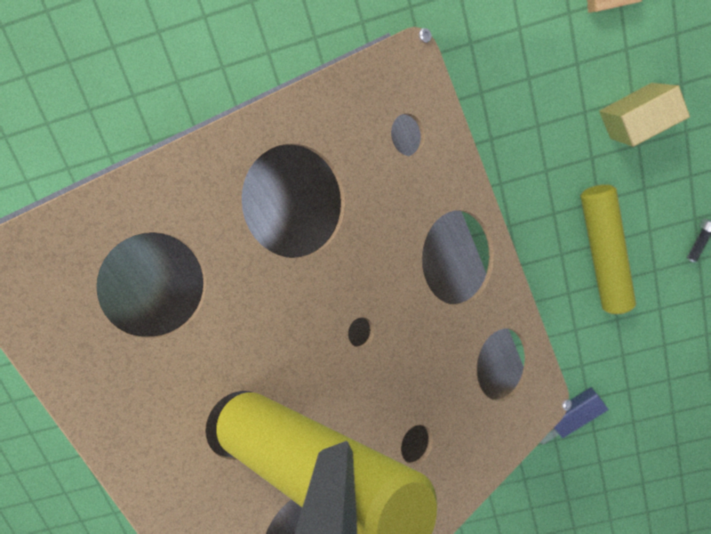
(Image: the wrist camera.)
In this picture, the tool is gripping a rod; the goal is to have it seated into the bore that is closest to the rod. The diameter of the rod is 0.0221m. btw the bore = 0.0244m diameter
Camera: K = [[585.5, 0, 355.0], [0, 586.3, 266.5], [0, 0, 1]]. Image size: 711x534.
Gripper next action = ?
Tilt the rod's back end 4° to the left, pivoting on its leading end. Shift the rod 2 mm to the left and 1 mm toward the bottom of the picture. Then slide it straight in.
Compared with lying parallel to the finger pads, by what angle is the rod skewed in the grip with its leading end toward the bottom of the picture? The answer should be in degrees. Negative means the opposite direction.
-1
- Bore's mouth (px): [239, 425]
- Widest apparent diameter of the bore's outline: 73 px
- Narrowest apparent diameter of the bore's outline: 61 px
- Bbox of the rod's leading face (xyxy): [220, 396, 267, 448]
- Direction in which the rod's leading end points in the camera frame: [-0.58, -0.04, 0.81]
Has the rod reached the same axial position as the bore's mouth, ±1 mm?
Yes
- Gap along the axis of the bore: 1 mm
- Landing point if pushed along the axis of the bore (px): [243, 421]
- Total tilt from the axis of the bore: 4°
